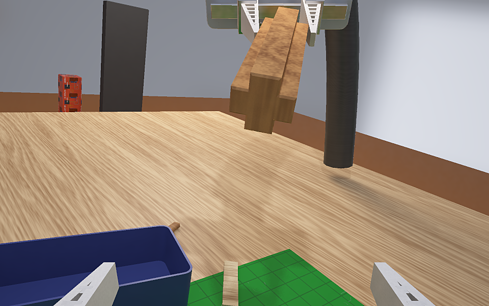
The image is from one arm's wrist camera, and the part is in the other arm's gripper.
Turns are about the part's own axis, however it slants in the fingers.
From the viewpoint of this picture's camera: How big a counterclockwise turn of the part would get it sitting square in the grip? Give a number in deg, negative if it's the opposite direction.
5
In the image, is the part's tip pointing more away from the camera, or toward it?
Toward
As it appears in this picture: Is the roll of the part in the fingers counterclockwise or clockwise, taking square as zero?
Clockwise
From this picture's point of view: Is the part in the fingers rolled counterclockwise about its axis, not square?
No
